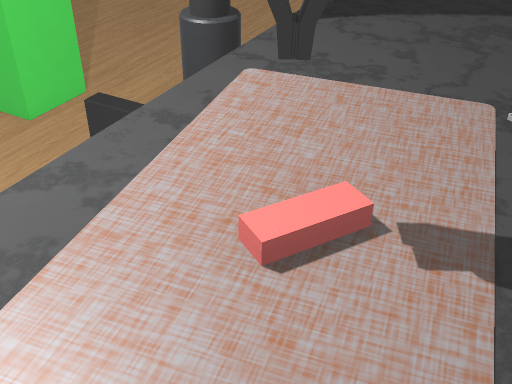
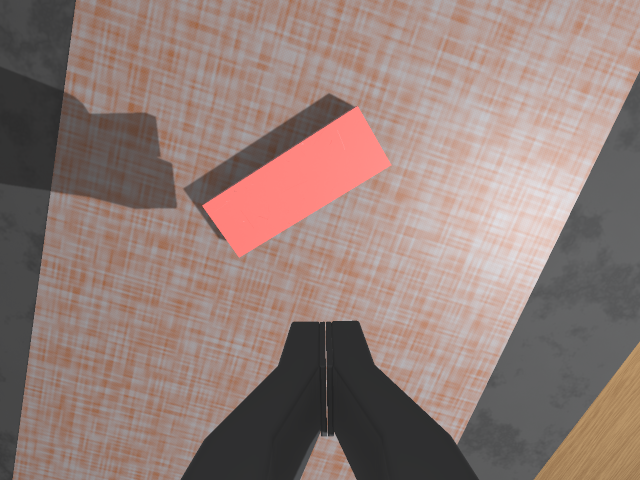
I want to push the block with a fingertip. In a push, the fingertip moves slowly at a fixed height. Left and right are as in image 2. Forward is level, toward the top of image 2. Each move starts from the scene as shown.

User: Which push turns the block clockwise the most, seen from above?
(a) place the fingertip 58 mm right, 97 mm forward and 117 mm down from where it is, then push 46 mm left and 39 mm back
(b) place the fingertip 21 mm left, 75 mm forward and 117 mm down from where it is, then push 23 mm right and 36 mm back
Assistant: (b)

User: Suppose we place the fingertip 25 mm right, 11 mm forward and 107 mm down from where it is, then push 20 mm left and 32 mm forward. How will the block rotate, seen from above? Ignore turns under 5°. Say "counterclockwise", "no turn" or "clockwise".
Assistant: counterclockwise

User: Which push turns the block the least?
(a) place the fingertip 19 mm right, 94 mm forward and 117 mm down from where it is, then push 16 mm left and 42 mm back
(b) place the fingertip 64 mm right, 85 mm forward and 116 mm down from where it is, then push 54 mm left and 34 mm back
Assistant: (b)

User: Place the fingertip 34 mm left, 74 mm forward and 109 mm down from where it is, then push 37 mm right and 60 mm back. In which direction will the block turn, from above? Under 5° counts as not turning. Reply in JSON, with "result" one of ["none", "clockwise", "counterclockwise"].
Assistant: {"result": "clockwise"}

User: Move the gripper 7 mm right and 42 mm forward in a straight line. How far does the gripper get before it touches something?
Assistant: All the way

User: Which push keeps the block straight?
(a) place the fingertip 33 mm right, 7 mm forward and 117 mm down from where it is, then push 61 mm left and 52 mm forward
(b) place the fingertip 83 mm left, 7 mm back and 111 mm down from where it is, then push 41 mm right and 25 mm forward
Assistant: (b)

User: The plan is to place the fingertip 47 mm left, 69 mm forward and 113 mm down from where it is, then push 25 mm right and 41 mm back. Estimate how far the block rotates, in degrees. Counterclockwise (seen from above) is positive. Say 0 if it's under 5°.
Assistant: 32

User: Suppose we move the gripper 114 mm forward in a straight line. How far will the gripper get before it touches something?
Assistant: All the way

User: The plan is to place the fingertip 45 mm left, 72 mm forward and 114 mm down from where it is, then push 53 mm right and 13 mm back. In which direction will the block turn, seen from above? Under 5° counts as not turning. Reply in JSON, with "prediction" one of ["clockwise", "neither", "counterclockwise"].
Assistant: {"prediction": "clockwise"}

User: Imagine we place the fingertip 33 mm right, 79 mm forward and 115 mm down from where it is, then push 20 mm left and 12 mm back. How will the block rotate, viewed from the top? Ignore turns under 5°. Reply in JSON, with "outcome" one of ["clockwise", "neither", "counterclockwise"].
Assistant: {"outcome": "neither"}

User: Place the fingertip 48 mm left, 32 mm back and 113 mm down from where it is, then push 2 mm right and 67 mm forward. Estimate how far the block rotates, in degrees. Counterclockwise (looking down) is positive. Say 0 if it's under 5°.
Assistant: -33
